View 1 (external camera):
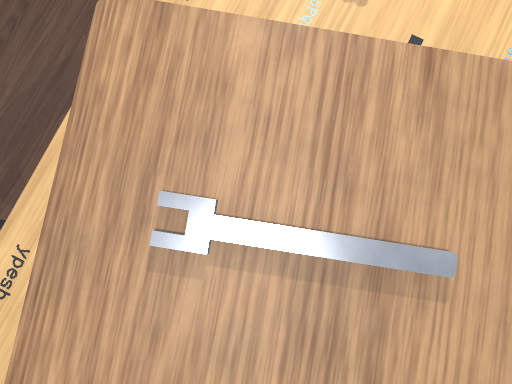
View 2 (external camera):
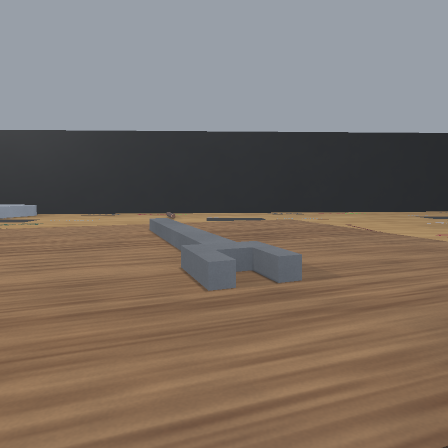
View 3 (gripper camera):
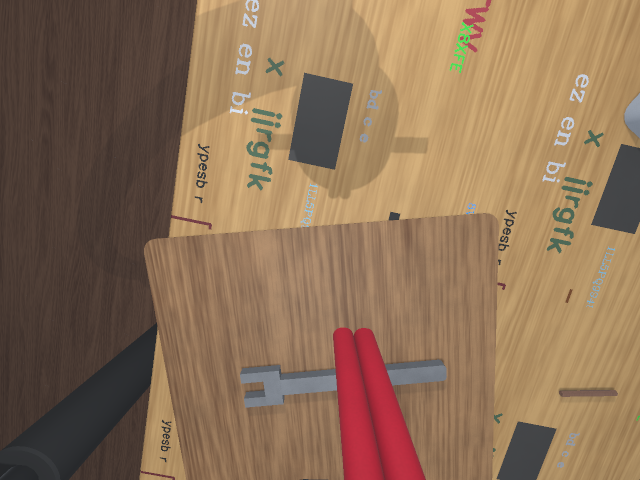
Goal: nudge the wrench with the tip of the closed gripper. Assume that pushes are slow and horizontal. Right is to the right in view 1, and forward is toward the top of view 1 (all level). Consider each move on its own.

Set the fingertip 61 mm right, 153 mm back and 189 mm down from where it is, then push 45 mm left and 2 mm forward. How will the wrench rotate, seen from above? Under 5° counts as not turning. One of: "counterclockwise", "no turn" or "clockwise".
no turn

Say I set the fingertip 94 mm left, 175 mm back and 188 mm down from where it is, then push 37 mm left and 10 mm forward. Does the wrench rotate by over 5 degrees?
No.

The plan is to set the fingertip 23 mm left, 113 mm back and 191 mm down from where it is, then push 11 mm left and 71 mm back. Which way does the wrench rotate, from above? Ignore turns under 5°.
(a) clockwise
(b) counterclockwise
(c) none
a
